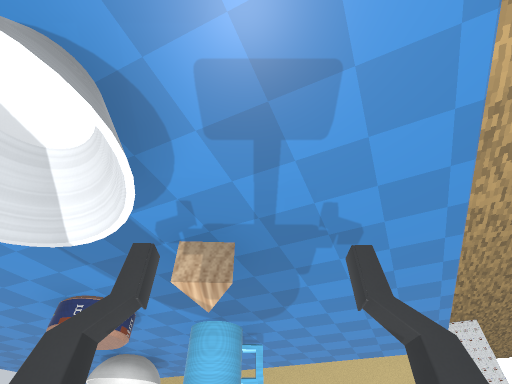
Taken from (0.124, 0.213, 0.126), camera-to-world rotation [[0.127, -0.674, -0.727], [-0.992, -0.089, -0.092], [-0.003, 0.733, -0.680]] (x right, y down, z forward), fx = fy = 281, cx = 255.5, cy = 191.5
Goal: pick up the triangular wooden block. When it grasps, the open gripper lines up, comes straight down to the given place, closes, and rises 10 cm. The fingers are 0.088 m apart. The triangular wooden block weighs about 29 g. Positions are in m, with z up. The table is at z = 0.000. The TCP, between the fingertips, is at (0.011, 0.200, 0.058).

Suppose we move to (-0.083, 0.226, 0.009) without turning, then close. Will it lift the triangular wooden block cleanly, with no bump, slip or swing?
Yes

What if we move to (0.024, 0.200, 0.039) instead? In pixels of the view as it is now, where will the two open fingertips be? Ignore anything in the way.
(163, 200) and (349, 202)

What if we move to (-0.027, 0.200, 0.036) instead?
(172, 251) and (317, 252)

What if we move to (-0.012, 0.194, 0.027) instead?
(185, 226) and (333, 227)

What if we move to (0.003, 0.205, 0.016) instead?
(167, 192) and (319, 194)
